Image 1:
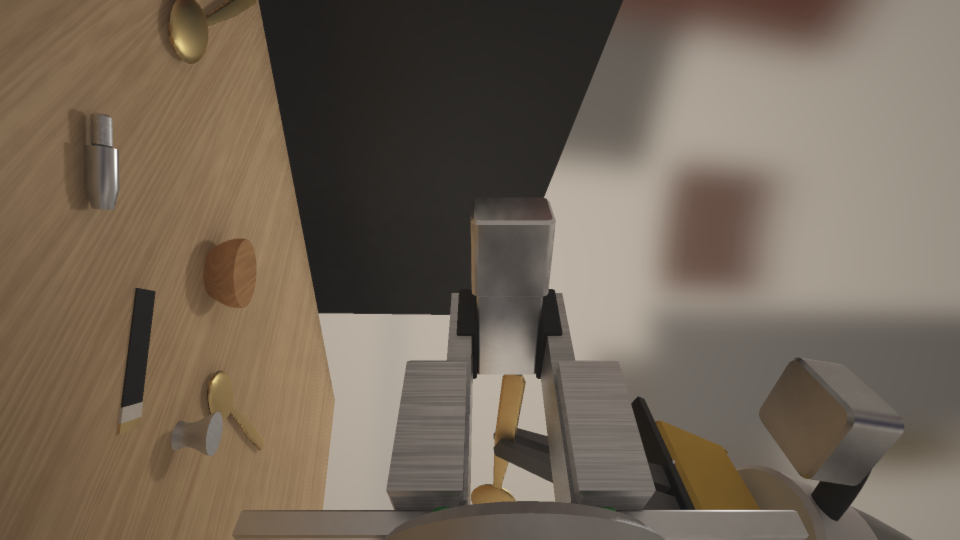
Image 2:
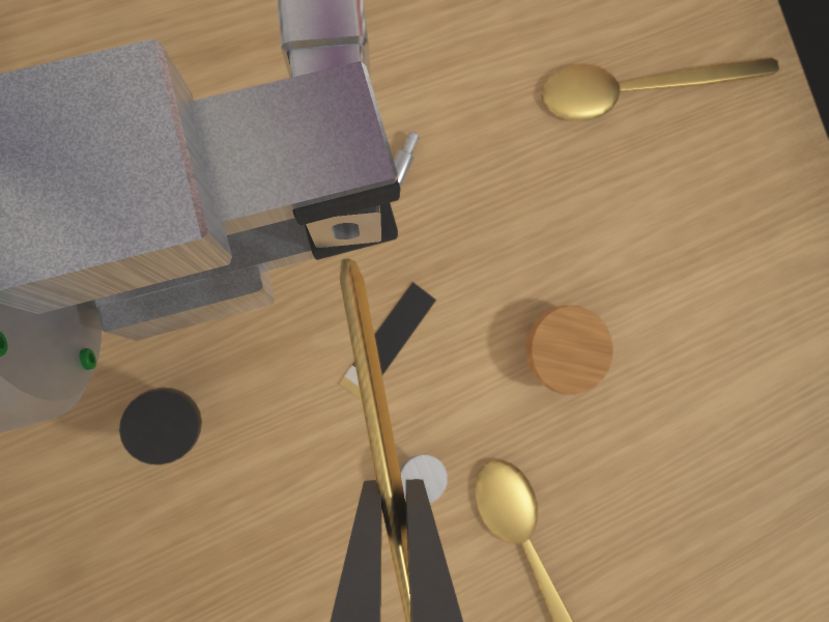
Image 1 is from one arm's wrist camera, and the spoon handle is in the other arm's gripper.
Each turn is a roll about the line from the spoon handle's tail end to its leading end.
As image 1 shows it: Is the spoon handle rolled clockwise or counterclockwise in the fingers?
Clockwise
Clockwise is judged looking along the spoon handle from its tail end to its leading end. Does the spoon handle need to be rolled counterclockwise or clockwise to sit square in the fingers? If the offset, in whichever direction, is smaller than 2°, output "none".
Clockwise
